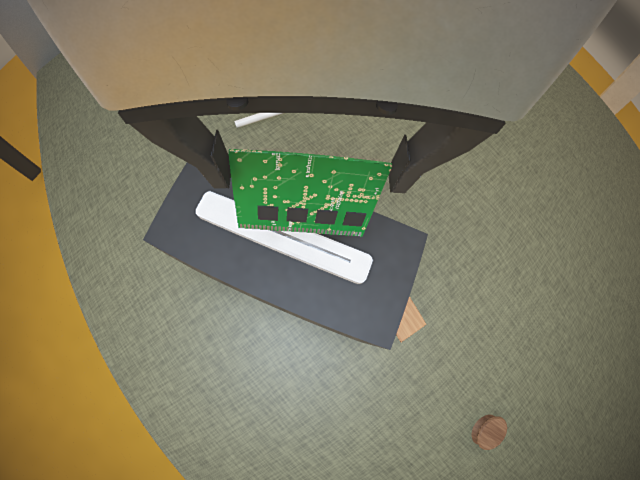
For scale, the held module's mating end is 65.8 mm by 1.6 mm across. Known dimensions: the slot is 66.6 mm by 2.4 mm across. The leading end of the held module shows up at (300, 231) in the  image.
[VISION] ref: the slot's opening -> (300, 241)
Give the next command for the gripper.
Swing the held module's tail end 7° to the left and 17° toward the viewer, pivoting on its bottom. Turn it 21° clockwise, as seen from its tail end. Shift the held module 0.7 mm to the left and 2.9 mm away from the viewer. Then push it straight in.
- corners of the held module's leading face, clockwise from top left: (240, 226), (359, 234), (360, 236), (240, 228)
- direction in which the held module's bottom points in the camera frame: [-0.13, 0.57, 0.81]
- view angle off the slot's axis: 16°
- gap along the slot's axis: 27.7 mm
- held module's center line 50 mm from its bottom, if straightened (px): (298, 188)
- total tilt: 18°
